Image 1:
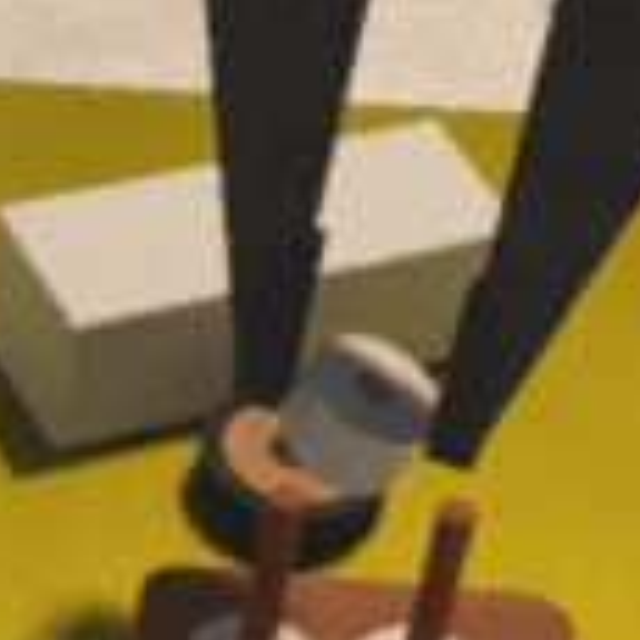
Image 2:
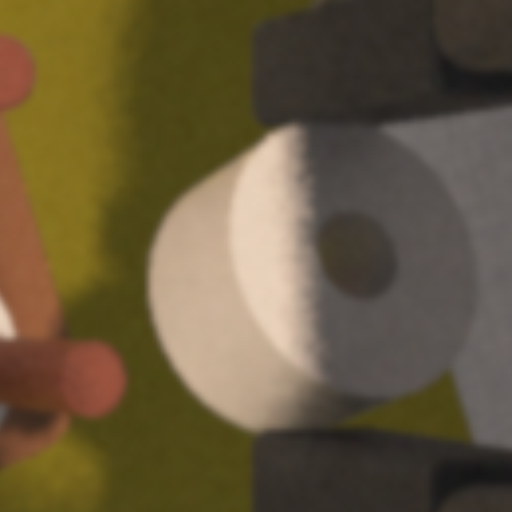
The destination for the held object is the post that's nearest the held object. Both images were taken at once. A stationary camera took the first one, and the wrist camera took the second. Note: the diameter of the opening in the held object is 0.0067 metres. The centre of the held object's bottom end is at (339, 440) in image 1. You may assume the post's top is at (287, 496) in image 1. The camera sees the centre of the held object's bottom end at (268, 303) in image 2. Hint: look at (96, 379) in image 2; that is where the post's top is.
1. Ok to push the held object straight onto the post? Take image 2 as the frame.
Not yet. Tilt the held object's back end 17 deg down in the image, pivoting on its leading end. Shift the held object 6.8 mm down in the image and 4.5 mm towards the camera. Then guide it straight on.
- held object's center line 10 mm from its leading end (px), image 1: (369, 398)
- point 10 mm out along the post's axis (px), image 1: (297, 448)
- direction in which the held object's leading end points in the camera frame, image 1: [-0.39, 0.64, 0.66]
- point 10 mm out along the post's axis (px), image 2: (156, 385)
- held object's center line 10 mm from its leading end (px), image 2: (340, 263)
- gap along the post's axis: 18.4 mm
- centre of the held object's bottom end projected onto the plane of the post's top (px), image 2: (148, 300)
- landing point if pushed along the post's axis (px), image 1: (319, 529)
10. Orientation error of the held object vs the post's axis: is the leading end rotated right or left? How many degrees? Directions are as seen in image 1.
left, 17 deg
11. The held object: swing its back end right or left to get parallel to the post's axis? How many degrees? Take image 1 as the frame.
left, 17 deg
